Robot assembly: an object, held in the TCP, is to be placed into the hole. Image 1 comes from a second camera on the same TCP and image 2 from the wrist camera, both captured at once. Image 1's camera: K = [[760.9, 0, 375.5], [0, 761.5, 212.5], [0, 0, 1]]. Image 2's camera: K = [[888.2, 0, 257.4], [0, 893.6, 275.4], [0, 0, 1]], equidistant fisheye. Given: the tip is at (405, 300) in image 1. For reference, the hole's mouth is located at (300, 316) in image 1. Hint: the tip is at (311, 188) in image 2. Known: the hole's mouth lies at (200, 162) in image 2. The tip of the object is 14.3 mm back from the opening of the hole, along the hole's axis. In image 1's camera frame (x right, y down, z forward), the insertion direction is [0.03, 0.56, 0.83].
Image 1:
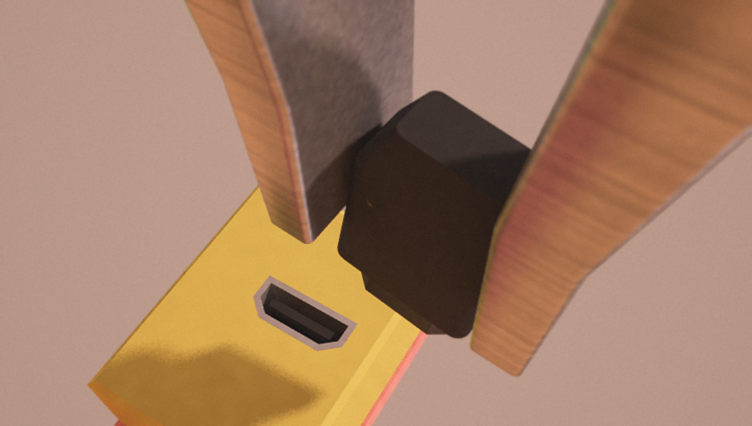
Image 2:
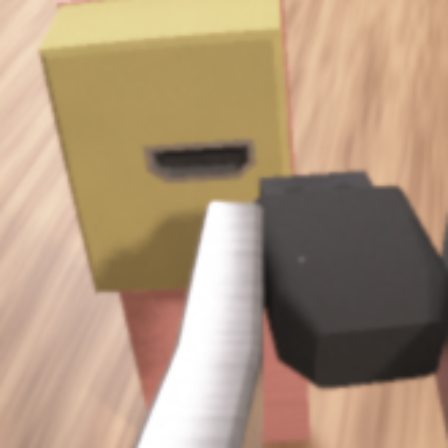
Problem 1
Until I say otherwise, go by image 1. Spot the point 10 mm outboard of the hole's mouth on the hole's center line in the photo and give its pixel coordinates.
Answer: (292, 284)
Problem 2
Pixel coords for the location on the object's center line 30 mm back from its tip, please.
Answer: (460, 168)
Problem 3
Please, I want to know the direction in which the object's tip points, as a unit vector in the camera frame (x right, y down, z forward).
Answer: [-0.15, 0.52, 0.84]
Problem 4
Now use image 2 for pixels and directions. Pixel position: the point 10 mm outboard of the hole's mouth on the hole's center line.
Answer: (196, 201)
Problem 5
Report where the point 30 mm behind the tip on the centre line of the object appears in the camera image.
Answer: (370, 333)
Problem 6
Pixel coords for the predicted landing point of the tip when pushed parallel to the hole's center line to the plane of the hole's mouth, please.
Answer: (307, 132)
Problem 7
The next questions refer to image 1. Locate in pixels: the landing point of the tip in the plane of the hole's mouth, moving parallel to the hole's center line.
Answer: (404, 346)
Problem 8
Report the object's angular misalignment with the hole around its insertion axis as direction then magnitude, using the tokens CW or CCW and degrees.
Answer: CW 4
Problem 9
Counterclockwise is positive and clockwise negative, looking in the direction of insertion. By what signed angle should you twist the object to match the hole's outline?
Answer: +4°
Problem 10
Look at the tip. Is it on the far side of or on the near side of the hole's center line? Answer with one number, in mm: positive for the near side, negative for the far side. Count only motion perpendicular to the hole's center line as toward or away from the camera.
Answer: +6.9
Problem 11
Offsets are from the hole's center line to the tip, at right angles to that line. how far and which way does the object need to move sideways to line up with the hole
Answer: 14.7 mm left
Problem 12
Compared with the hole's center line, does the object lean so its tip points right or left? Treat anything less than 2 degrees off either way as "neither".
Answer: Left
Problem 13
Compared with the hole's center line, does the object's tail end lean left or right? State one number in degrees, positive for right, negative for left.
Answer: +10
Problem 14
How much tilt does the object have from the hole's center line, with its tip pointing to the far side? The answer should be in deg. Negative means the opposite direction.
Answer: +3
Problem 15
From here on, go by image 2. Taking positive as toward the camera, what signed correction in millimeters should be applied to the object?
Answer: -5.4 mm
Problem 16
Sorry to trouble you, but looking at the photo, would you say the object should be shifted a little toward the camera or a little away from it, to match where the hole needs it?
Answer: away
